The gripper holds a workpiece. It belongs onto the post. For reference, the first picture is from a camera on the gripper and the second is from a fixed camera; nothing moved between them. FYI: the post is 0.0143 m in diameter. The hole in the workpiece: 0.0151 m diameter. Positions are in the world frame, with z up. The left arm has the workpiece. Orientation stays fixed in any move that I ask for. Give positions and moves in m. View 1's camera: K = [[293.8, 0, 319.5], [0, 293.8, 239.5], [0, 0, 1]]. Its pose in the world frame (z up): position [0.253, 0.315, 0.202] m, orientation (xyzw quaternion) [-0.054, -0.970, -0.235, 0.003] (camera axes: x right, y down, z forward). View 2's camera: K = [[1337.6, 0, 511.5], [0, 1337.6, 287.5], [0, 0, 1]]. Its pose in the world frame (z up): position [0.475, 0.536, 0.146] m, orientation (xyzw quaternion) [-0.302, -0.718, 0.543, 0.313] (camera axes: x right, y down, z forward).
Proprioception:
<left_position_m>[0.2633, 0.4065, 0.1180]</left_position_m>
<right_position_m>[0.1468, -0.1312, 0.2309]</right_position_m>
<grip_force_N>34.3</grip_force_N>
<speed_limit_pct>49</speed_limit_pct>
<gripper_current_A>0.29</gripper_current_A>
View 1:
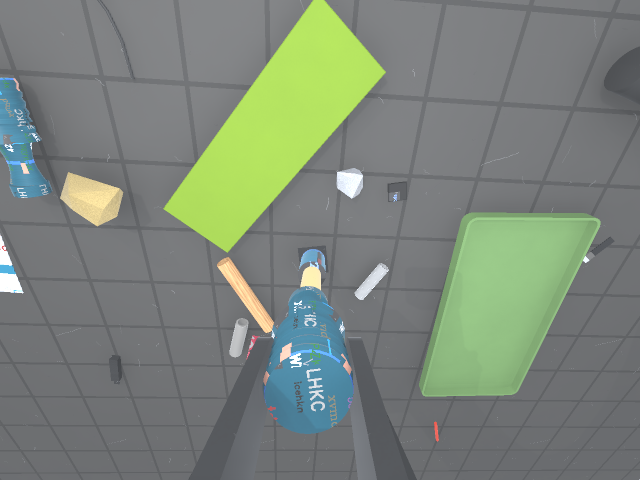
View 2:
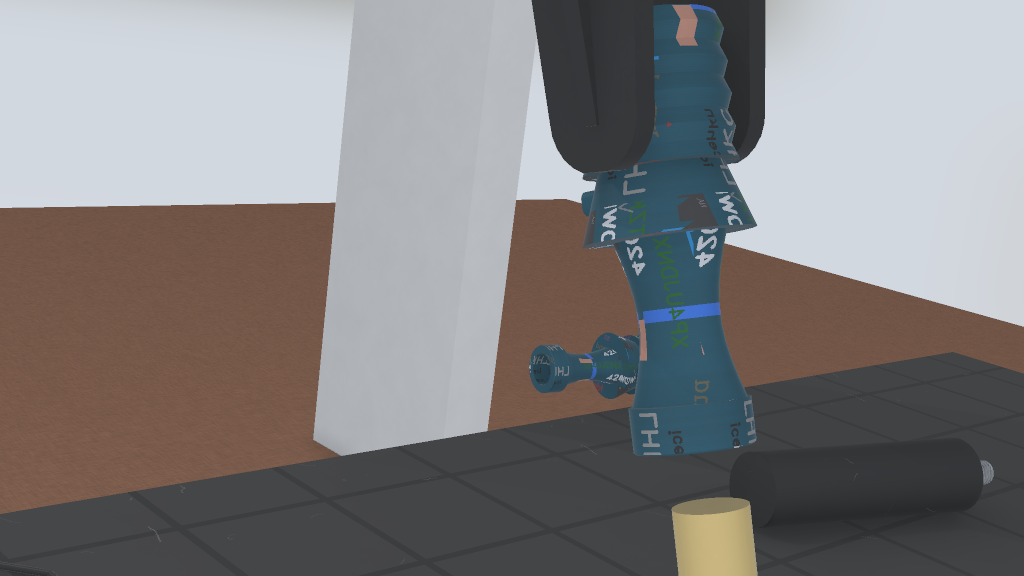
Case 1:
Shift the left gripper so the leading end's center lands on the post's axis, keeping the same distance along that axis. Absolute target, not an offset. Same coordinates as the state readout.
[0.2631, 0.4083, 0.1186]
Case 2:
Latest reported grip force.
34.3 N
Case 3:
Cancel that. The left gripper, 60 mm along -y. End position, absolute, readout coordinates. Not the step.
[0.2633, 0.3465, 0.1180]
